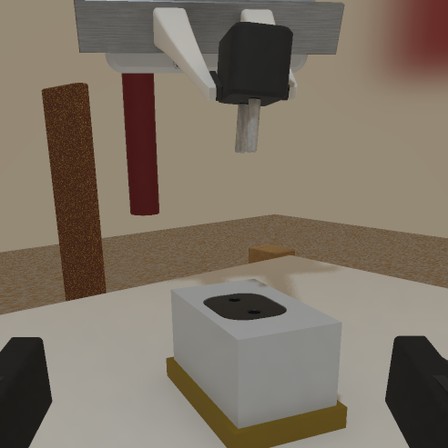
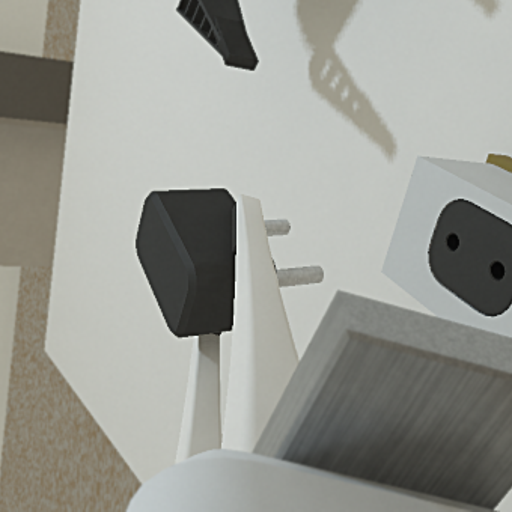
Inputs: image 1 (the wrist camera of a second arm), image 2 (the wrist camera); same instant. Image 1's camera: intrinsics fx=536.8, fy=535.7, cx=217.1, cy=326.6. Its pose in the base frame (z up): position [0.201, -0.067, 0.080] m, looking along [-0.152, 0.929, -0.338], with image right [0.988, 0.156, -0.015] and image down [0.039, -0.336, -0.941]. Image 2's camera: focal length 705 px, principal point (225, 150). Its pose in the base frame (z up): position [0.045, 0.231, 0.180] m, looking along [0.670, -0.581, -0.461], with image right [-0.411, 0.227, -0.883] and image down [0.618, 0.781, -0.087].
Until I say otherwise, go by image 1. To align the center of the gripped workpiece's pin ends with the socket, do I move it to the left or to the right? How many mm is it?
Left, 0.3 mm
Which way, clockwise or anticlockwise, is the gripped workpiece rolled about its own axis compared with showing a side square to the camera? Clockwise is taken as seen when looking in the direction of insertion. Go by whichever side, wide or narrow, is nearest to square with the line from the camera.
Anticlockwise
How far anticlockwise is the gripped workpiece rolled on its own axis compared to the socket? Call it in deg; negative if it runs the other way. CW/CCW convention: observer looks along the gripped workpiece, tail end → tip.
-14
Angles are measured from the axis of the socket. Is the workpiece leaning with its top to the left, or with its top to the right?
Top to the right
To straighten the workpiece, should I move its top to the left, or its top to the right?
Top to the left
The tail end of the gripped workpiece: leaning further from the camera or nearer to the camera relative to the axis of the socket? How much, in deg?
Further, 3°
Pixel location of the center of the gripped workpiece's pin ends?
(245, 152)
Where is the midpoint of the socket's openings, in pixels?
(243, 305)
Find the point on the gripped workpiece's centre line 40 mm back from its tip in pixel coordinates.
(254, 36)
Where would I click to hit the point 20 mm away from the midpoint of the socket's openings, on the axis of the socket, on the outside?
(244, 258)
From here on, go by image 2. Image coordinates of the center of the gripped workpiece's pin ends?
(303, 249)
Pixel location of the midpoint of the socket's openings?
(473, 255)
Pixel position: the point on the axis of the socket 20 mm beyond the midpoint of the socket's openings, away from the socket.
(423, 254)
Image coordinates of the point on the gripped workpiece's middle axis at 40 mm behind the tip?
(161, 261)
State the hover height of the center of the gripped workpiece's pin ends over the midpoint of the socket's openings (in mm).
61.6 mm
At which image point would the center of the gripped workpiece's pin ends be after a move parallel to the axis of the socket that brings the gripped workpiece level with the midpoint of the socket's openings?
(471, 253)
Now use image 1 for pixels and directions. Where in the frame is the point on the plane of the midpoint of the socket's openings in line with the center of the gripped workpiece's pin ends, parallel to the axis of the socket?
(244, 306)
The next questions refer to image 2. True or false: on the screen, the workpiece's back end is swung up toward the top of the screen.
False
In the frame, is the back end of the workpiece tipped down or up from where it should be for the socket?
down
